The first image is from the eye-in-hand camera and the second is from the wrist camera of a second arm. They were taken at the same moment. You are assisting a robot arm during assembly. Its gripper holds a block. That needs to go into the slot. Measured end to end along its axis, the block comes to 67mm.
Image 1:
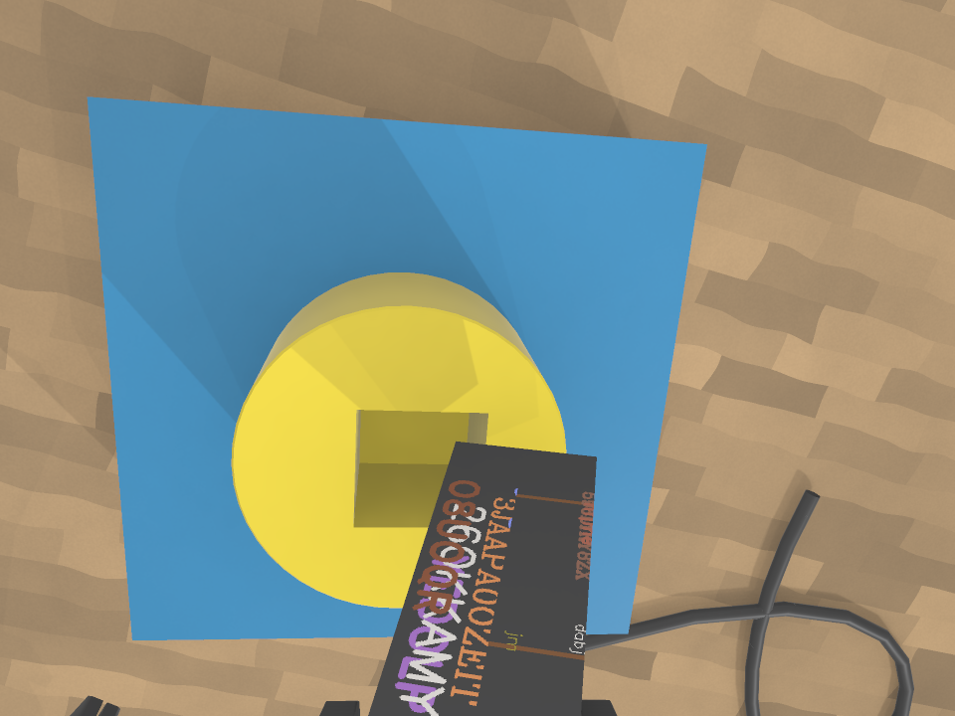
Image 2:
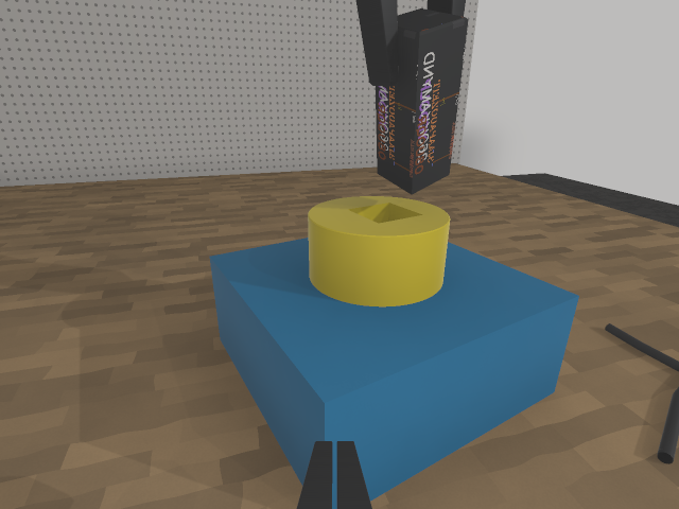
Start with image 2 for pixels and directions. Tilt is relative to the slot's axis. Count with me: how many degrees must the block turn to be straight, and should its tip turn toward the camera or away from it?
22 degrees, toward the camera.

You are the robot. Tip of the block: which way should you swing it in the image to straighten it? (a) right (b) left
b

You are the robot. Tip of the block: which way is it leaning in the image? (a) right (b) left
a

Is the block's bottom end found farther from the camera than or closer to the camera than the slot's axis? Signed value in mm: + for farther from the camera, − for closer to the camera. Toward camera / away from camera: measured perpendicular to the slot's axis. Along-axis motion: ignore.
13

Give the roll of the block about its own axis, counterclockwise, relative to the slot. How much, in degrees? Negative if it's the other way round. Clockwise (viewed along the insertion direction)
4

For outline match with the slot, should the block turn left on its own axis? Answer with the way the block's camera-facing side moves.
Yes
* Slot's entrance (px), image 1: [420, 471]
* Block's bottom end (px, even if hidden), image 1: [523, 497]
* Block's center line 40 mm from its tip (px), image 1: [487, 702]
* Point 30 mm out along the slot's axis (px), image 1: [427, 557]
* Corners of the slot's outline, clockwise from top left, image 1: [356, 409], [488, 413], [478, 528], [353, 527]
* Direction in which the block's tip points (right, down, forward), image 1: [0.17, -0.53, 0.83]
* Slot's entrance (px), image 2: [384, 212]
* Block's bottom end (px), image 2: [412, 175]
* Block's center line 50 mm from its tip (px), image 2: [418, 67]
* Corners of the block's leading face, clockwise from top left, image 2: [379, 175], [413, 158], [446, 176], [411, 194]
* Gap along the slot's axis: 15 mm
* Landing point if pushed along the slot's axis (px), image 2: [410, 205]
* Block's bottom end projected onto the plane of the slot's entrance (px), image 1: [511, 461]

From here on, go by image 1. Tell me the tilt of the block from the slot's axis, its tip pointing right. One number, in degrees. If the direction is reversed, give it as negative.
19

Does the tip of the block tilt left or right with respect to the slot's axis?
Right

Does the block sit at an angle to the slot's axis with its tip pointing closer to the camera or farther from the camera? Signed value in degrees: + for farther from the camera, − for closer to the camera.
-12

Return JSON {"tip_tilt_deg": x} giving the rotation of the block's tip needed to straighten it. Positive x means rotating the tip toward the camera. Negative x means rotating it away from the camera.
{"tip_tilt_deg": -12}
